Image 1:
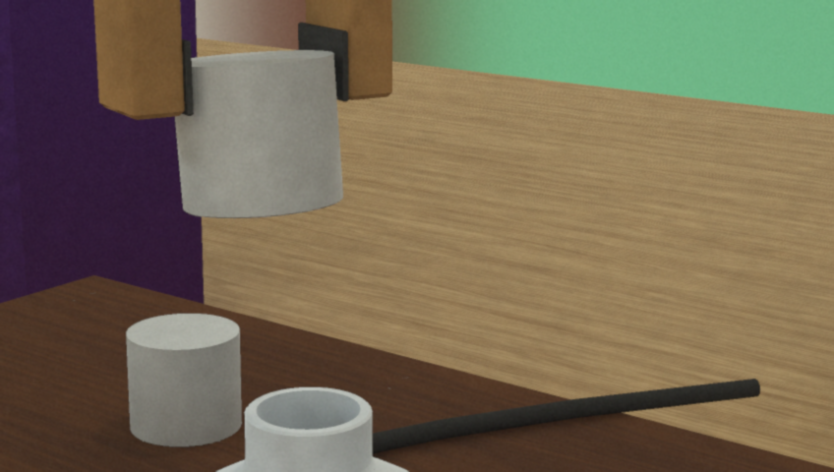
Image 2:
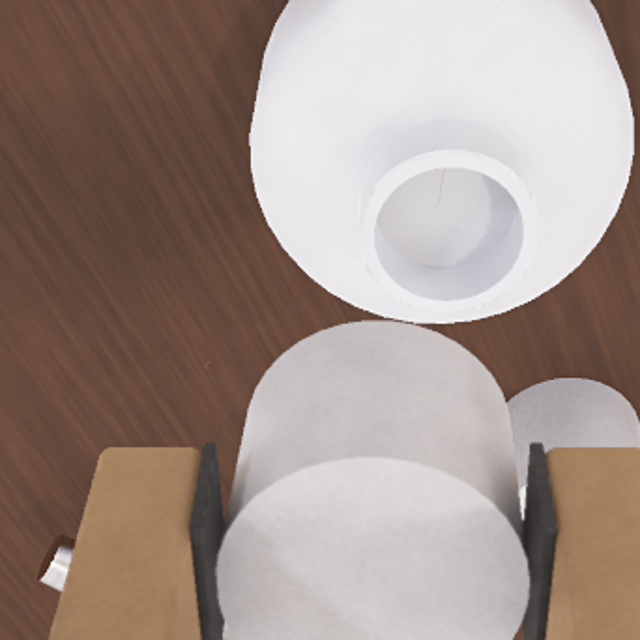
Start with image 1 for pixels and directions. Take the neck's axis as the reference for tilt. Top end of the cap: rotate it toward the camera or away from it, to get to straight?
Toward
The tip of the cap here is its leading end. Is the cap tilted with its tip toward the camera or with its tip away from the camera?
It's tilted 4° with its tip toward the camera.
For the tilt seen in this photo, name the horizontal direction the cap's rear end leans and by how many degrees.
Left, 4°
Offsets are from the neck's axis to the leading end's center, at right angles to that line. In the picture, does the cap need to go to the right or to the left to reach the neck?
It needs to go to the right.
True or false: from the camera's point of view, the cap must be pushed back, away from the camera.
True
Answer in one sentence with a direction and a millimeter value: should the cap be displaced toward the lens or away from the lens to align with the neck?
It should be displaced 6.9 mm away from the lens.
